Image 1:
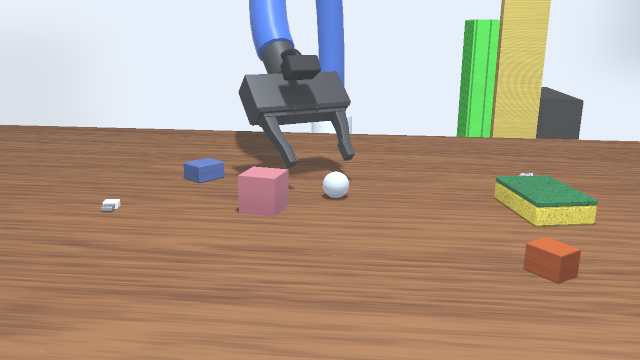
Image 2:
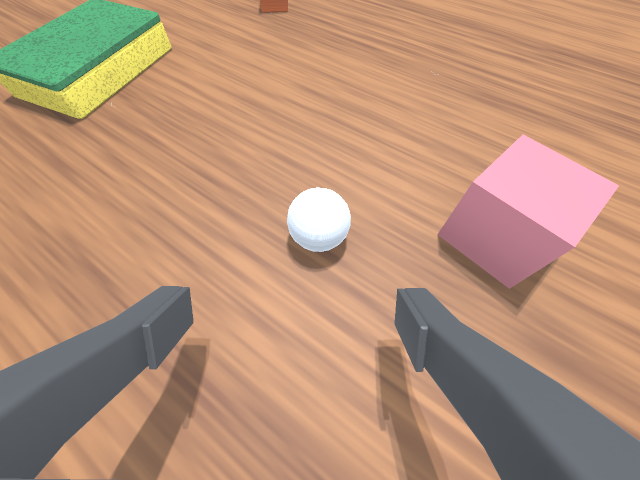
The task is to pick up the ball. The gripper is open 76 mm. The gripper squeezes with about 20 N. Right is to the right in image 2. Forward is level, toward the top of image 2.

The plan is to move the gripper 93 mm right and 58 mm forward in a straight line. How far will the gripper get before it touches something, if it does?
About 55 mm
